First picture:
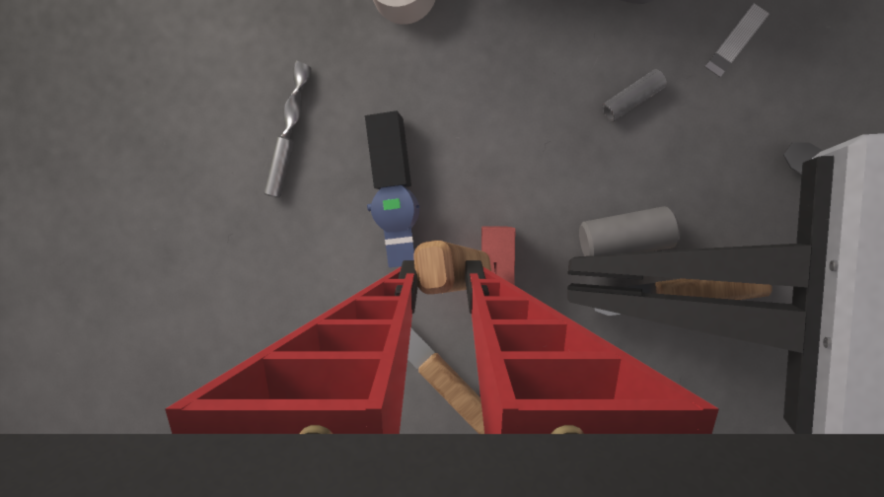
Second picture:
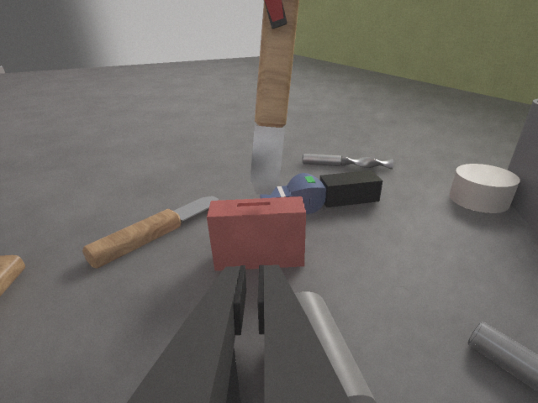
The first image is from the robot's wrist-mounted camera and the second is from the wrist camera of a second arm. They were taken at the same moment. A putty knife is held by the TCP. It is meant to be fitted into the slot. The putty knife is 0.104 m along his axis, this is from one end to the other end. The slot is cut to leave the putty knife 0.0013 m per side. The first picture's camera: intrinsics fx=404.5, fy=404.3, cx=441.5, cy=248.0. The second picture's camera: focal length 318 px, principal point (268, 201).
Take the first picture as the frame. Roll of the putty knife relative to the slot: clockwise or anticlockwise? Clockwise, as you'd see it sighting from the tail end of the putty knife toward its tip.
Anticlockwise
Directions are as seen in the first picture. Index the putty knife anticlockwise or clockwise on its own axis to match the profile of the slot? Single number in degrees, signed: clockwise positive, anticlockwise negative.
9
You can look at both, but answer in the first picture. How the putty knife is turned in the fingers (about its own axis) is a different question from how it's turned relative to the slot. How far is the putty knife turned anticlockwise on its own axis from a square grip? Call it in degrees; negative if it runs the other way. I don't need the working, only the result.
7
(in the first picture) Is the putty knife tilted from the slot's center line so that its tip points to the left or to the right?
Right
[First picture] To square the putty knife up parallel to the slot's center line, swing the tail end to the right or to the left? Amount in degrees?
Right, 13°
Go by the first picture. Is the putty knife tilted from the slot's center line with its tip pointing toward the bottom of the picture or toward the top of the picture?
Down
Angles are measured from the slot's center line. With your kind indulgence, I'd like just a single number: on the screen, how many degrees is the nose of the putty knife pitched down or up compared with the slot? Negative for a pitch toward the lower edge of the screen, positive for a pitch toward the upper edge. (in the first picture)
-8°
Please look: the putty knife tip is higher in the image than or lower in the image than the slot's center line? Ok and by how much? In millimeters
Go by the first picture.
Higher, 6.0 mm
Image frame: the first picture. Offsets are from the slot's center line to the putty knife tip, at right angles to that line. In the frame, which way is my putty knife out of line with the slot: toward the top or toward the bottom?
top
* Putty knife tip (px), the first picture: (494, 270)
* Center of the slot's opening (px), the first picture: (493, 279)
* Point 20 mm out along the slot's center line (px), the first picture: (494, 285)
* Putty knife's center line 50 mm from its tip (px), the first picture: (472, 269)
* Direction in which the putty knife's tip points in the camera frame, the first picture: [0.31, 0.06, 0.95]
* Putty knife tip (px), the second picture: (263, 194)
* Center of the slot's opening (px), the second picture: (253, 204)
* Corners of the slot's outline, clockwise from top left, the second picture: (237, 203), (270, 201), (270, 204), (237, 206)
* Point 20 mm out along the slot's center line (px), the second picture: (251, 173)
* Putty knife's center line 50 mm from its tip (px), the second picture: (271, 105)
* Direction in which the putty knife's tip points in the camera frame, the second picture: [-0.09, 0.95, 0.29]
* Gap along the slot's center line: 6.5 mm
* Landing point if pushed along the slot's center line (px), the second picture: (263, 203)
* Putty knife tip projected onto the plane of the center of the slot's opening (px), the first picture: (493, 269)
